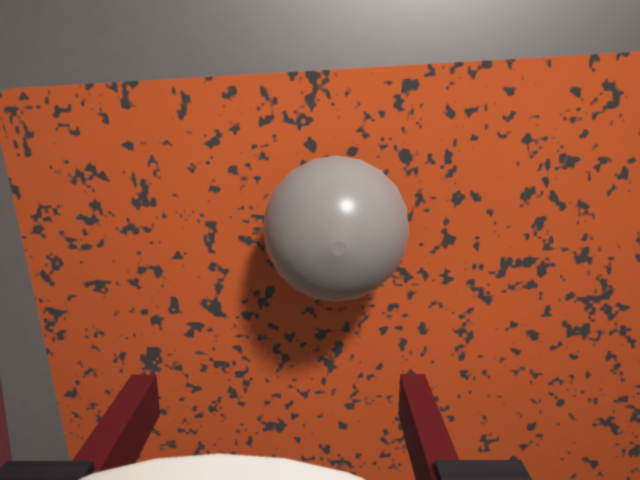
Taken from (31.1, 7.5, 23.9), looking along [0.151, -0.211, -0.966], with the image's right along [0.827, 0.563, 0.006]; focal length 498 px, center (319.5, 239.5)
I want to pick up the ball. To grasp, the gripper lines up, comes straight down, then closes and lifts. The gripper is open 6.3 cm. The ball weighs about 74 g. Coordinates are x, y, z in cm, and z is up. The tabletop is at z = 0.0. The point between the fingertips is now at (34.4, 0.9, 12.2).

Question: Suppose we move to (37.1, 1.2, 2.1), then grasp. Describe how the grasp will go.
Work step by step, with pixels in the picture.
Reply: Open fingertips: (279, 294) and (414, 294)
Their height above the table: 2.1 cm
Way in: clear.
The fingers overlap it by 2.2 cm from their tips.
They only catch its edge, so the first finger pushes it aside.
Answer: A finger catches its edge, and pushes it aside.

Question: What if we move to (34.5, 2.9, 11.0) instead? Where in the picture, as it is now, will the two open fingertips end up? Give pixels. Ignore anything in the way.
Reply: (213, 316) and (439, 316)

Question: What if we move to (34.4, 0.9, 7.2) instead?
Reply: (201, 315) and (376, 315)

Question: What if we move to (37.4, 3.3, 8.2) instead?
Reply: (307, 318) and (493, 318)

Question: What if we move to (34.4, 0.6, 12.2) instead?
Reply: (155, 398) and (393, 398)

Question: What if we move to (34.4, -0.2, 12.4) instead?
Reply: (137, 425) and (375, 425)

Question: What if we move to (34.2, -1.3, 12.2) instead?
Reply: (113, 447) and (345, 446)

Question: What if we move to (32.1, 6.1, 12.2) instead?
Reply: (184, 178) and (453, 179)
